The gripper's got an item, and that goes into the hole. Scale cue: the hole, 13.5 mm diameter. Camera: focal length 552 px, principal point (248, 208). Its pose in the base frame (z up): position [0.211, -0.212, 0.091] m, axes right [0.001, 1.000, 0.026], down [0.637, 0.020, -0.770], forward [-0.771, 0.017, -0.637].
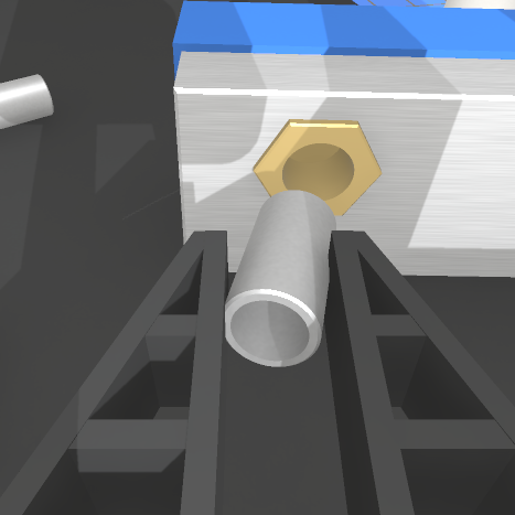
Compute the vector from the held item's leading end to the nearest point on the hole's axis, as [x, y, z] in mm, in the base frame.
[0.0, 5.2, -1.0]
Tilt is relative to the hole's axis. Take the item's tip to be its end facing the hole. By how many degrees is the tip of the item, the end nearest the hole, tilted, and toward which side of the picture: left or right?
10° to the right
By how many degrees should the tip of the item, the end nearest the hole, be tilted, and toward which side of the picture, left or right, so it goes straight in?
10° to the left
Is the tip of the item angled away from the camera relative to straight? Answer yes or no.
yes
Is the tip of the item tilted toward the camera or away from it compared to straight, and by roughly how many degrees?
Away from the camera, 10°
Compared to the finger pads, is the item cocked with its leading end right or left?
right
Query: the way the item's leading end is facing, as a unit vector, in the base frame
[-0.97, 0.21, -0.14]
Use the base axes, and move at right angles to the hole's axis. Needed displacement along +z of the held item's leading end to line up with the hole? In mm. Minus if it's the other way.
-1.0
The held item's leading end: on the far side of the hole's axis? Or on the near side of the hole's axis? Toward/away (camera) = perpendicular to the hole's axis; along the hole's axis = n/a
near side
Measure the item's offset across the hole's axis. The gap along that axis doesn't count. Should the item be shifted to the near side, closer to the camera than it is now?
No
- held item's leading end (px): (296, 224)
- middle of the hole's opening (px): (318, 173)
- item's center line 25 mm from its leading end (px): (269, 330)
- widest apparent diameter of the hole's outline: 72 px
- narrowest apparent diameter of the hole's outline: 57 px
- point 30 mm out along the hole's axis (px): (338, 295)
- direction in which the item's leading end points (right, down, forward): [0.21, -0.51, 0.84]
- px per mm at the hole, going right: 5.4
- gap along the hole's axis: 15.8 mm
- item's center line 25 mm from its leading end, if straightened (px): (309, 352)
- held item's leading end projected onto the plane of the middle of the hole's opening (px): (290, 168)
